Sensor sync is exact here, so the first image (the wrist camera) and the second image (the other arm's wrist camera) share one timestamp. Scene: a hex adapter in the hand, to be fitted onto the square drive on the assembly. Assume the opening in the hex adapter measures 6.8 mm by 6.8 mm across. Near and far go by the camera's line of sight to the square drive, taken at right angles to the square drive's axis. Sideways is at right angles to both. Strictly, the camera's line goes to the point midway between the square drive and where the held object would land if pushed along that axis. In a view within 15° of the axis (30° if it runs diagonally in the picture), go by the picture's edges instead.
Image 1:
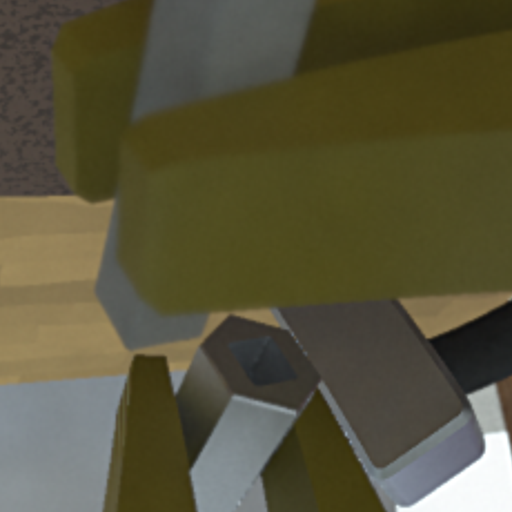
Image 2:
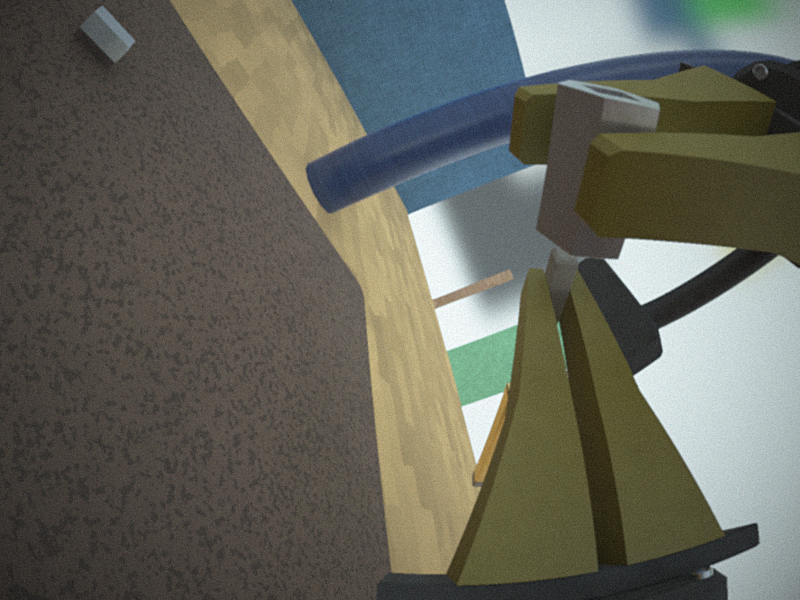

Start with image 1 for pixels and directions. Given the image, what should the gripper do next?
Swing the hex adapter's rear end 3 degrees right and 3 degrees to the far side, pivoting on its leading end. Shift the hex adapter 11 mm left and 27 mm to the near side. Then slide it straight on.
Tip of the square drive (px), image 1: (145, 320)
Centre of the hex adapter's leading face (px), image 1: (263, 360)
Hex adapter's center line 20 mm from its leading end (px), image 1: (205, 462)
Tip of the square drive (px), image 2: (565, 253)
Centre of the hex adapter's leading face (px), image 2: (581, 234)
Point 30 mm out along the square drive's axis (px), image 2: (593, 146)
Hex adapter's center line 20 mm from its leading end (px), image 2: (607, 112)
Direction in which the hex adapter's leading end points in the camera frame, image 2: [0.02, 0.76, 0.65]
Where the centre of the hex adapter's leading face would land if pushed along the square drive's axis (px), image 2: (547, 335)
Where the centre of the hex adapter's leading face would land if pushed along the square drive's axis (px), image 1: (338, 191)
